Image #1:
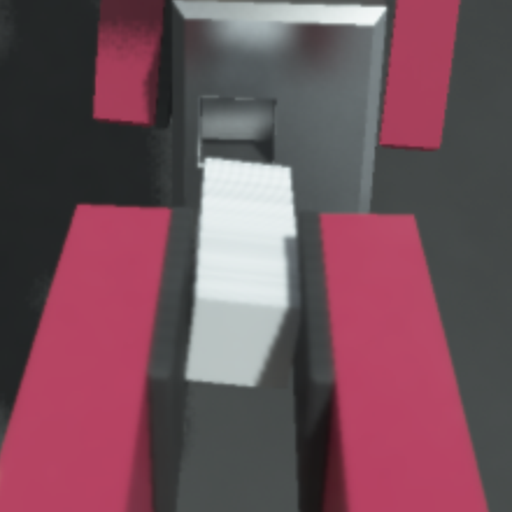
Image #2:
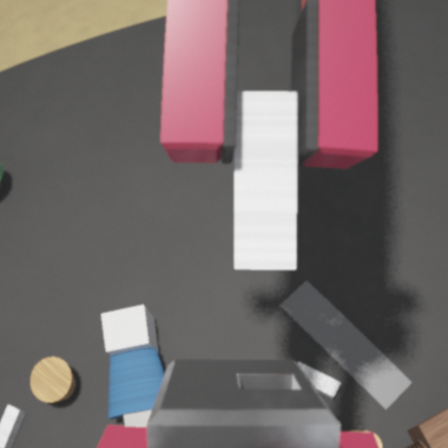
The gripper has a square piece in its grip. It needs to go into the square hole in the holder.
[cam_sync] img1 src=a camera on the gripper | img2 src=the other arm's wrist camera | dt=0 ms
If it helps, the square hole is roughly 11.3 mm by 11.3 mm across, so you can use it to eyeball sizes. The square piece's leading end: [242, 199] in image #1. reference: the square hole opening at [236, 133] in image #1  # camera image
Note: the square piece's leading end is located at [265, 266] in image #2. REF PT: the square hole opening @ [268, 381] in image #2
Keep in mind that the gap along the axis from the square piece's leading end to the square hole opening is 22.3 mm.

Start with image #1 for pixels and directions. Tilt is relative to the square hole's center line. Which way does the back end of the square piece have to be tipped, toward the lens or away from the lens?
Away from the lens
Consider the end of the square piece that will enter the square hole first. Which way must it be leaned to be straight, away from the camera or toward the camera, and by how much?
Toward the camera, 1.6°
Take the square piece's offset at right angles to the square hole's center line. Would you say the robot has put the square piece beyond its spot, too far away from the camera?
No
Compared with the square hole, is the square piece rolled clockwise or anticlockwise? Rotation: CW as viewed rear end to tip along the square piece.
clockwise
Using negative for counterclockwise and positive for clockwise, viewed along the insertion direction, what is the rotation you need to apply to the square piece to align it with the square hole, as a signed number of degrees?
-6.0°
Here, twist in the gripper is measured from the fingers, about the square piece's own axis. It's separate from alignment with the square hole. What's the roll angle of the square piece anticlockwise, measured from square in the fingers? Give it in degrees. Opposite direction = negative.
-6.0
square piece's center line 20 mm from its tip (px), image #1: [242, 283]
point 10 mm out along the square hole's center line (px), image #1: [234, 164]
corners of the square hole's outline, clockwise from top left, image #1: [199, 97], [275, 100], [272, 167], [198, 164]
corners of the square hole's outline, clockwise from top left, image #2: [237, 374], [292, 374], [301, 388], [240, 389]
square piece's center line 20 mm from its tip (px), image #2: [265, 160]
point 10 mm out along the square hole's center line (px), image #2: [269, 330]
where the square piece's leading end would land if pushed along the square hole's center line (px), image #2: [262, 383]
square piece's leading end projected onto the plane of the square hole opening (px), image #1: [245, 124]
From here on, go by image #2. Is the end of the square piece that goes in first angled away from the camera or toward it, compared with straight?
away
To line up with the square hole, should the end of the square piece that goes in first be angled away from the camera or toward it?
toward
